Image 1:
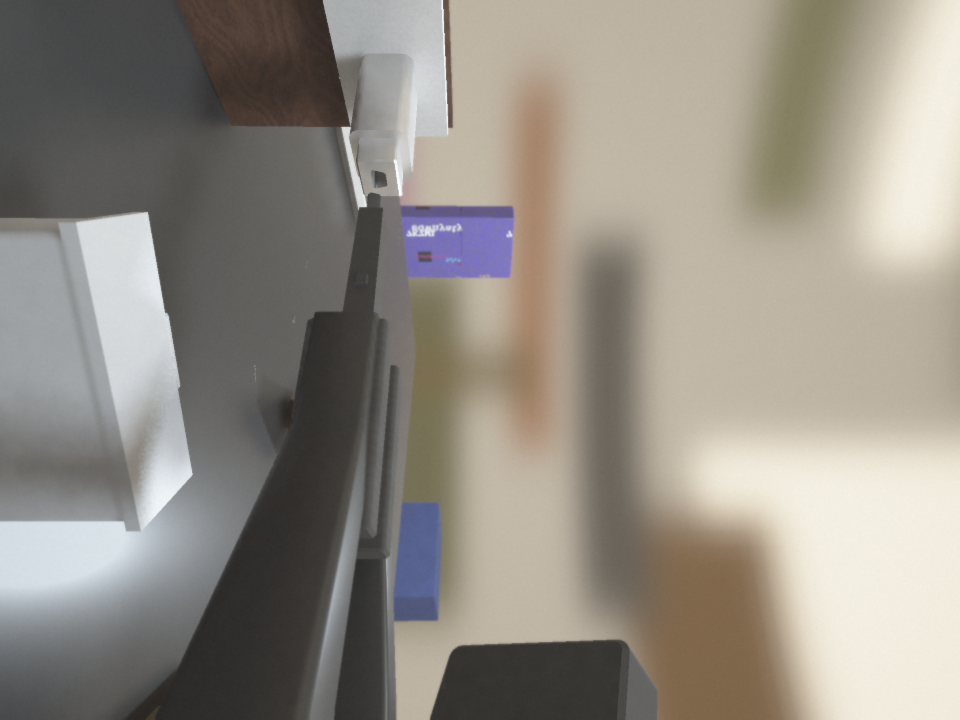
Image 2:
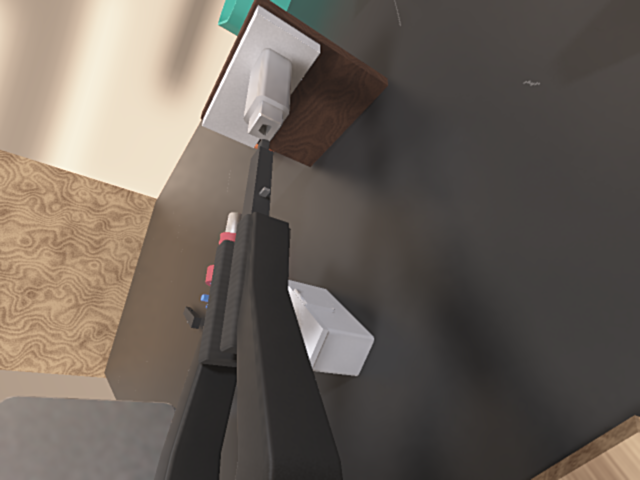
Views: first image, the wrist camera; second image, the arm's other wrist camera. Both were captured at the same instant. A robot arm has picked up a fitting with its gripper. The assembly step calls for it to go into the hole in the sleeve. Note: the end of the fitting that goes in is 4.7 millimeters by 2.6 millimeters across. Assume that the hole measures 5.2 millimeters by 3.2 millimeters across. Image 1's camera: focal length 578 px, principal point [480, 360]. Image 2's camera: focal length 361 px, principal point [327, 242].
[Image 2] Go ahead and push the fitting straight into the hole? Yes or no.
Yes. It's lined up and straight, so push it straight in.
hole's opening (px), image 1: [379, 179]
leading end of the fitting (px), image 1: [376, 198]
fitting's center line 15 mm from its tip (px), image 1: [369, 255]
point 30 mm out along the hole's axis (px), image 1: [366, 295]
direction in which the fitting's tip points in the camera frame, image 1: [0.00, -0.88, 0.48]
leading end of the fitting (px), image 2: [263, 142]
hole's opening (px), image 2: [264, 129]
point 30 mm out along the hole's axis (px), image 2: [256, 201]
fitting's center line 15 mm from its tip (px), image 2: [259, 177]
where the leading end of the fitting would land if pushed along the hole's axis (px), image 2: [264, 129]
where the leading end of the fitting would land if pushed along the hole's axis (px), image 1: [378, 178]
